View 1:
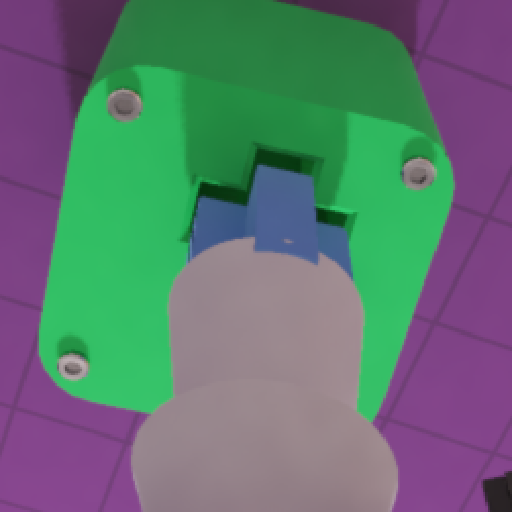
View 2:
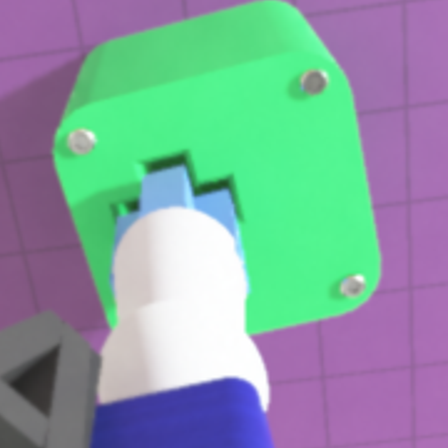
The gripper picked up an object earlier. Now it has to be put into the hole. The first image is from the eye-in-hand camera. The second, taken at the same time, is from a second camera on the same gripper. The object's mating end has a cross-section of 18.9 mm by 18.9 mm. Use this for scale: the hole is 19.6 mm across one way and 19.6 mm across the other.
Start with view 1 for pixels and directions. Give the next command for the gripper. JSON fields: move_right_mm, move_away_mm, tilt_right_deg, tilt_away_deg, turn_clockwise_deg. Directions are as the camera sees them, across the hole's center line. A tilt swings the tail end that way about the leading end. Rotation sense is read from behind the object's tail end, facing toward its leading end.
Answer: {"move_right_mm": 0.0, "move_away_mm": 0.0, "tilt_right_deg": 0, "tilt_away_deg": 0, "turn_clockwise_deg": 0}
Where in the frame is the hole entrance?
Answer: [267, 226]
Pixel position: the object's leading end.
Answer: [267, 235]
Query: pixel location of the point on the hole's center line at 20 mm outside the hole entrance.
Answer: [267, 299]
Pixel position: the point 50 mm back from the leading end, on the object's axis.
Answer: [264, 474]
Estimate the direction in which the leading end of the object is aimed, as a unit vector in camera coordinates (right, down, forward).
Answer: [0.01, -0.46, 0.89]
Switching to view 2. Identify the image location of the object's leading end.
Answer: [177, 220]
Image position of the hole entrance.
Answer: [177, 213]
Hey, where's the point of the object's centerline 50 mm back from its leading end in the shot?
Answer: [183, 390]
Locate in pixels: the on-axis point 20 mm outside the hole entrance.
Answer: [178, 265]
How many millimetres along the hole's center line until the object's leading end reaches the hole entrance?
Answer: 3 mm
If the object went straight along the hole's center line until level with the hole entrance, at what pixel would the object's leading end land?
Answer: [177, 214]
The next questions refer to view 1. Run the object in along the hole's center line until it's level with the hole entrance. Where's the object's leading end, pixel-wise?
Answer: [267, 226]
